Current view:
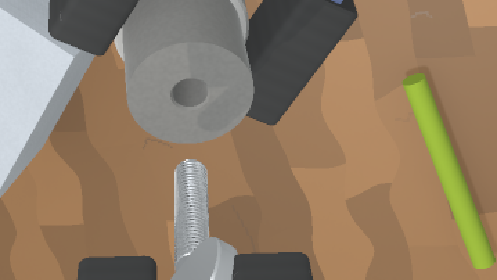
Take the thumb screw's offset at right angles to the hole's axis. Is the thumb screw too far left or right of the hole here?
left
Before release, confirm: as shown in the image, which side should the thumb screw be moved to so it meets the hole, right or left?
Right
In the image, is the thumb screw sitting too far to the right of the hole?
No
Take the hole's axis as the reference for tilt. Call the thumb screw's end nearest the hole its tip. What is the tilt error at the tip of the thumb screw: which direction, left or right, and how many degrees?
Right, 4°
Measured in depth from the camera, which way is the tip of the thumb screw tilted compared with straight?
Away from the camera
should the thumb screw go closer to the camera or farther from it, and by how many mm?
closer to the camera, 7.9 mm
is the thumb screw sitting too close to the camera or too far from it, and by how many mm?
too far from the camera, 7.9 mm
